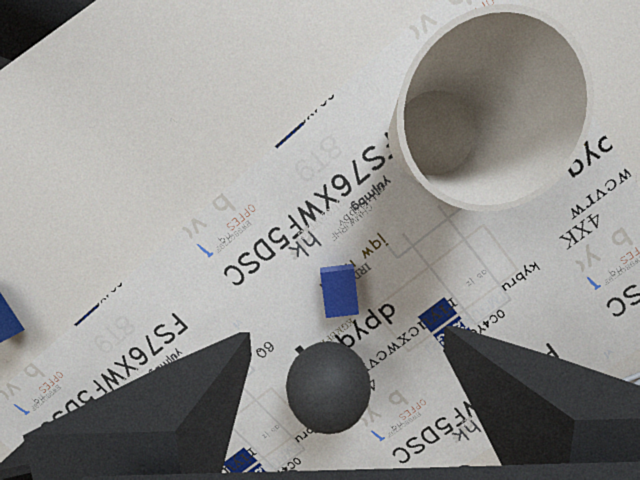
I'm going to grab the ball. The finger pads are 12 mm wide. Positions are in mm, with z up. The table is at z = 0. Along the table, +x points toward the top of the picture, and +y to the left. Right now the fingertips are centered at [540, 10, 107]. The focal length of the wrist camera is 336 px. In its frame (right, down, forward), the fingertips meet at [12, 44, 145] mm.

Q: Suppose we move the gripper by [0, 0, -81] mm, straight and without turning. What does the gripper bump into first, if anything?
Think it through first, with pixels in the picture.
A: Path of the gripper's tip: [347, 341] to [337, 281]
Height above the table: 107 mm to 25 mm
Nothing is in the way.
Answer: Nothing
